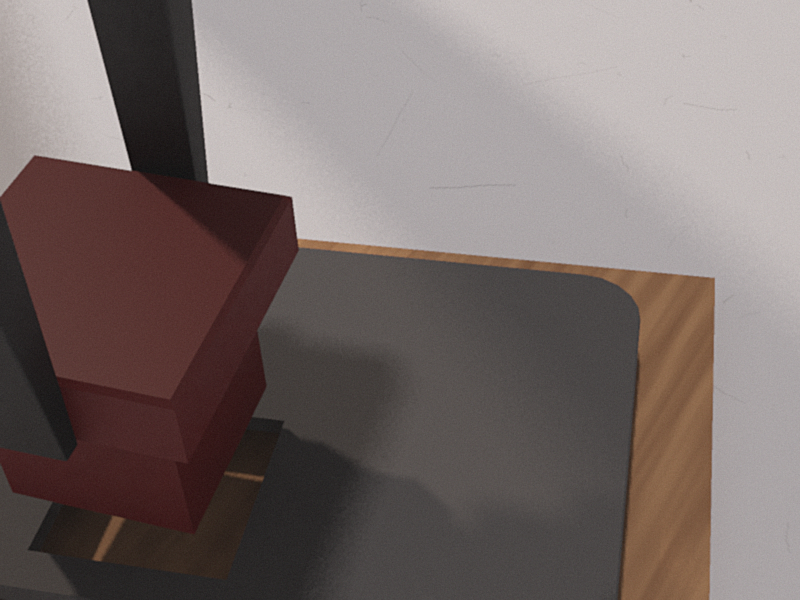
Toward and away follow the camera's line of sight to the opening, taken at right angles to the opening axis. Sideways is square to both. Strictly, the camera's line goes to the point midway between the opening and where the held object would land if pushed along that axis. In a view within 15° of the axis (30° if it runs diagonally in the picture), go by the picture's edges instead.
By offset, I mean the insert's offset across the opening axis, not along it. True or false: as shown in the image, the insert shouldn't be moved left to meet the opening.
True
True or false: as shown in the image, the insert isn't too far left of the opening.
False
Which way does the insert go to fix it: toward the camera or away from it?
Toward the camera, 5.4 mm.
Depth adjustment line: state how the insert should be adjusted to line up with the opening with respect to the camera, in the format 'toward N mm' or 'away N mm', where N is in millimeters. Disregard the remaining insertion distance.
toward 5.4 mm
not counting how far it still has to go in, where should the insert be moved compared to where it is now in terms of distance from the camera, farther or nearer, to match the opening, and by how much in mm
nearer, 5.4 mm
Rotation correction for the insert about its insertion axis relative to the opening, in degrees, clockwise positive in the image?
-5
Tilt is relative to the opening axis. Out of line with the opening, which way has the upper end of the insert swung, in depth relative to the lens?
Toward the lens
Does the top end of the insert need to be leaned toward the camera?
No
